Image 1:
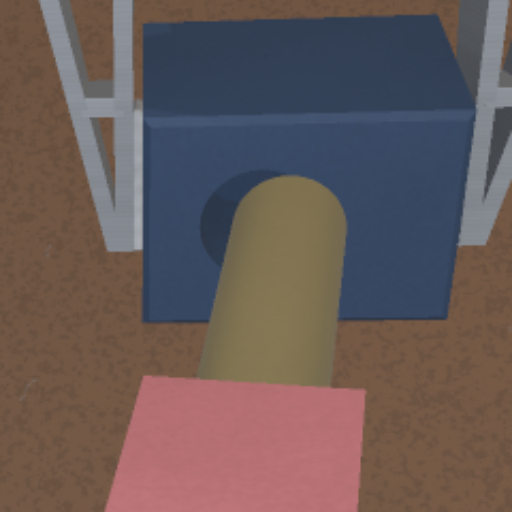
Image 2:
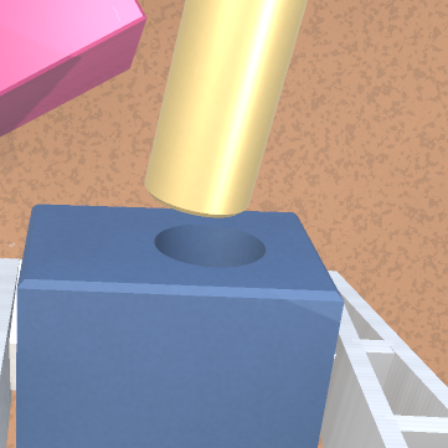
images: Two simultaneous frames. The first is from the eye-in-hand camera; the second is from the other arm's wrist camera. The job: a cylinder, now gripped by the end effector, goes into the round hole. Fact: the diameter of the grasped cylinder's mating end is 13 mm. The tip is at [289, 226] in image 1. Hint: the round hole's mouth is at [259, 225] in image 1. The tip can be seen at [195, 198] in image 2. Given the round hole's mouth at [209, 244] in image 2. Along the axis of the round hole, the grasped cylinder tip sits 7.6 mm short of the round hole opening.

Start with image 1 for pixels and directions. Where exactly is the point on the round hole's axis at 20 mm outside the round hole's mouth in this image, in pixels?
[269, 306]
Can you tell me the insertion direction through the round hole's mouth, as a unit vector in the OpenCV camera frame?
[0.07, -0.63, 0.77]
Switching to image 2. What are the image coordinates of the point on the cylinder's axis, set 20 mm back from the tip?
[236, 35]
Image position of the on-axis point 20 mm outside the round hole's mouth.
[225, 92]
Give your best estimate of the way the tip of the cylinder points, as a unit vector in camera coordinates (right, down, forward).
[-0.14, 0.88, 0.46]
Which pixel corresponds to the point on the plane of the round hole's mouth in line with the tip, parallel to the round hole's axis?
[189, 254]
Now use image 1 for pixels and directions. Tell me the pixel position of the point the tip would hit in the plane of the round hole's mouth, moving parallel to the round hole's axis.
[285, 197]
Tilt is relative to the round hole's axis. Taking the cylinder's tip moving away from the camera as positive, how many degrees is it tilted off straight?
2°
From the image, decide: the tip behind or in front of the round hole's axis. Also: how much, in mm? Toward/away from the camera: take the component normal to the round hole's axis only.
In front, 3.0 mm
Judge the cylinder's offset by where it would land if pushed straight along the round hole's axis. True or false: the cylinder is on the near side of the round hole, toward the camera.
True
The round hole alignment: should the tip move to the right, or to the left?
Left
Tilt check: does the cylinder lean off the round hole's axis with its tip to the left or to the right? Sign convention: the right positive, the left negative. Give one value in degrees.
8
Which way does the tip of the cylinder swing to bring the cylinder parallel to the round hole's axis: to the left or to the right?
Left
